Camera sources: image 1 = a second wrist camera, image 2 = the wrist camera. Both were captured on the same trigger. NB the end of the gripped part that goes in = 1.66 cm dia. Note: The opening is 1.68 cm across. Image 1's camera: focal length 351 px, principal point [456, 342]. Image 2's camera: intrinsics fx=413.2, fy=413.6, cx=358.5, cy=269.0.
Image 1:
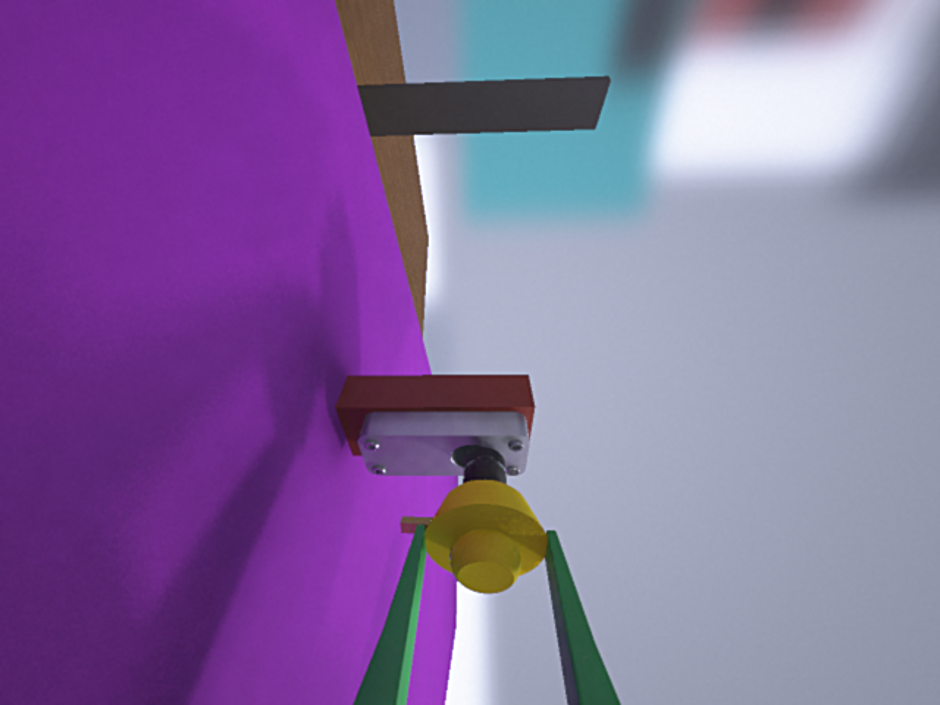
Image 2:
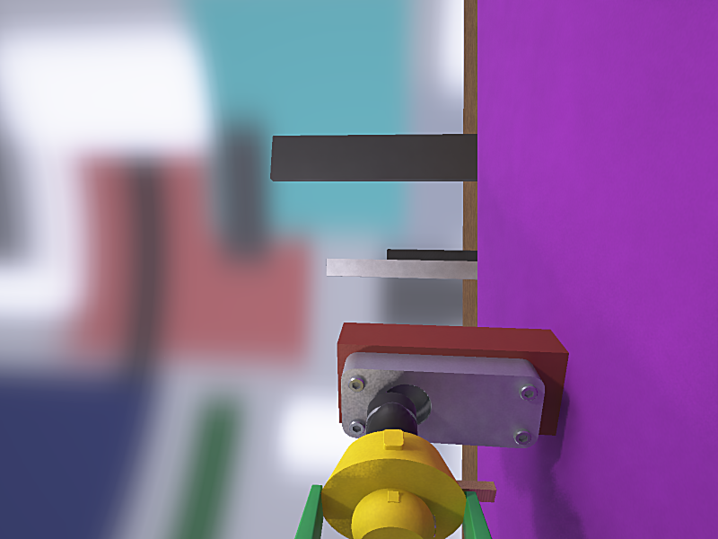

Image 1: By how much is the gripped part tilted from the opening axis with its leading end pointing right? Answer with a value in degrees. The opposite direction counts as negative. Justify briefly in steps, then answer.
Leading end at [484, 461]
30 mm back along its center line: [485, 531]
If it were straight, that would be at [487, 540]
The difference has a component of 2.6 px left
At about 3.01 px/mm, that's 2.6 / 3.01 = 0.9 mm
Its tail end leans asin(0.9 / 30) = 2° that way, so its leading end points right
=> 2
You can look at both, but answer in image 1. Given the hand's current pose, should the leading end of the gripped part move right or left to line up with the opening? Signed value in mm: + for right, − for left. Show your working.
Leading end at [484, 461], opening at [471, 457]
Gap along the axis ≈ 2.1 mm
Pushed straight in, it lands at [484, 457]
Its miss has a component of 12.4 px right
Scale that way ≈ 2.44 px/mm
Offset = 12.4 / 2.44 = 5.1 mm
=> -5.1
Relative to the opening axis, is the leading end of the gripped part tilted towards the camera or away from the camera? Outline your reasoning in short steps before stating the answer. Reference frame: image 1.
If it were straight, the gripped part would be seen about 57° from end-on
It's seen about 47° from end-on
Its tail end leans 57 - 47 = 10° towards the camera, so its leading end points away from the camera
=> Away
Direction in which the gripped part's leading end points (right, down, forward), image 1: [0.06, -0.47, 0.88]
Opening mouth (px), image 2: [406, 406]
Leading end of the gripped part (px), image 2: [391, 409]
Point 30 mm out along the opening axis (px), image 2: [407, 472]
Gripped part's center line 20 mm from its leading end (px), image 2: [392, 460]
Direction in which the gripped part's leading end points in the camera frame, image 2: [0.06, -0.47, 0.88]
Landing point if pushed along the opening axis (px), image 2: [391, 405]
